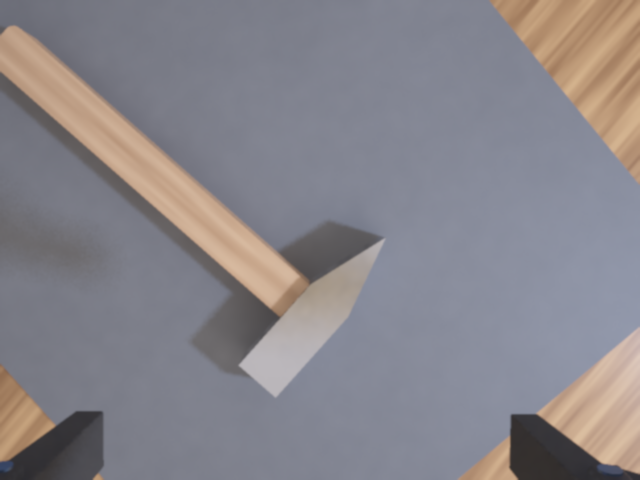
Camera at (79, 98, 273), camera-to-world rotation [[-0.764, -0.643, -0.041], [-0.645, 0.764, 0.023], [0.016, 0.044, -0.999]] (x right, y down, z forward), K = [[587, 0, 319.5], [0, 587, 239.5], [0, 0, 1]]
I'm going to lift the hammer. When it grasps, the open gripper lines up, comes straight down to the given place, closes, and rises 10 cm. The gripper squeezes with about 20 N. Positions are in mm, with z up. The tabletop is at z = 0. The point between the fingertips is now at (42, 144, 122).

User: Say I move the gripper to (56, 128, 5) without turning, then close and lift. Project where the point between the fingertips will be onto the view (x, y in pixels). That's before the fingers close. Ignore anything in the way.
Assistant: (308, 295)

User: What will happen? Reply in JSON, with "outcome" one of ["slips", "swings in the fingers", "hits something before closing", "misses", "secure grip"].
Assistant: {"outcome": "secure grip"}

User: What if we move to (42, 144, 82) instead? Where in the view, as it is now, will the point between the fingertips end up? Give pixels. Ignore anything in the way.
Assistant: (308, 392)

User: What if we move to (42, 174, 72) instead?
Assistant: (254, 449)

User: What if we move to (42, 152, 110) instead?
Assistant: (289, 442)

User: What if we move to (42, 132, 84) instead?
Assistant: (332, 367)
